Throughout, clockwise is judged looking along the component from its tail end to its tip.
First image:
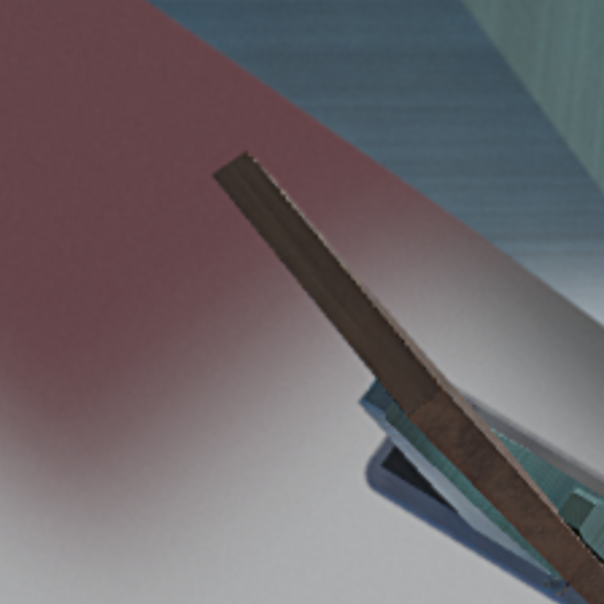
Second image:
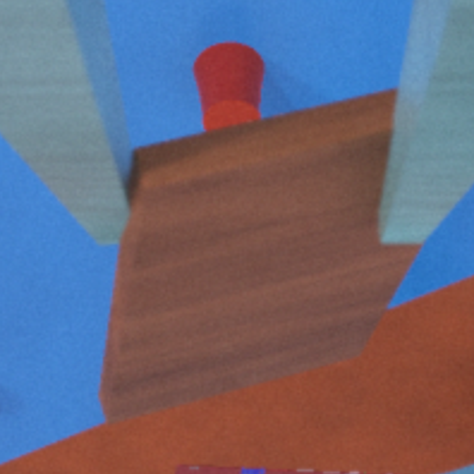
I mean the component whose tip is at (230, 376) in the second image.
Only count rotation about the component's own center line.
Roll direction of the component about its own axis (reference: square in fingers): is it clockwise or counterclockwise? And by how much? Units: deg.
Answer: 18 degrees counterclockwise
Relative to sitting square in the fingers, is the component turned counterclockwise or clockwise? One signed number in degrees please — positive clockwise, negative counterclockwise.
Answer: -18
